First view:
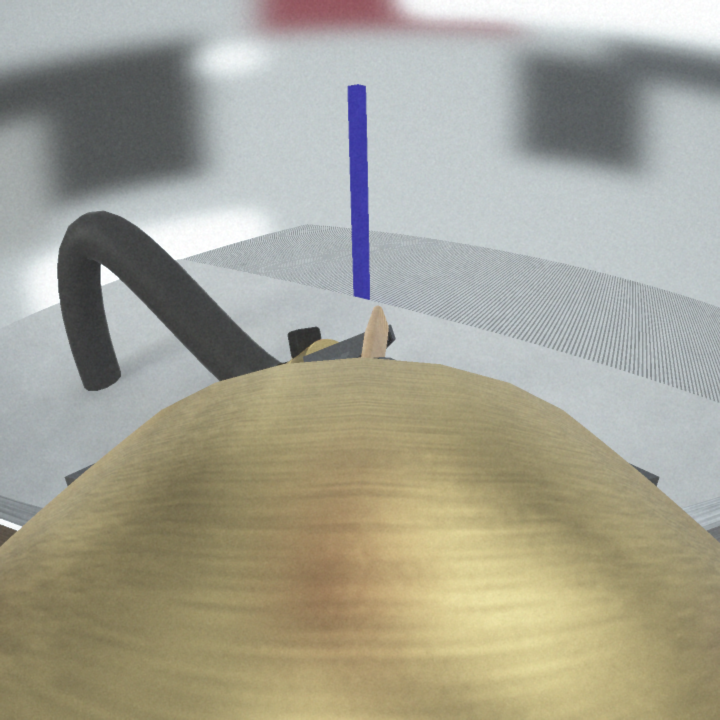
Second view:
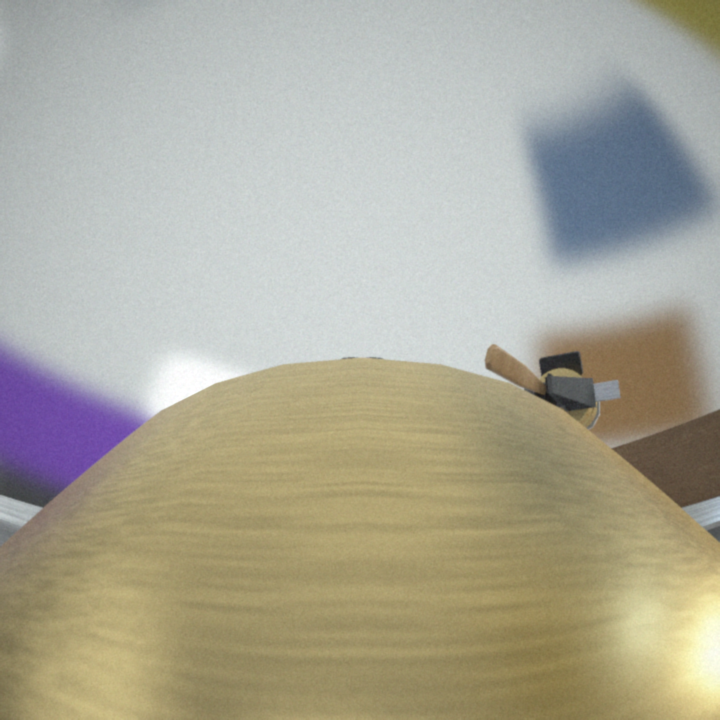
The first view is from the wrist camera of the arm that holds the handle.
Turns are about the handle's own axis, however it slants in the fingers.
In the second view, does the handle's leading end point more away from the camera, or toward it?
toward

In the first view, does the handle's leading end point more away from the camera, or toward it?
away

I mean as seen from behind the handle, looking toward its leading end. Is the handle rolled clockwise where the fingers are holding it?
no
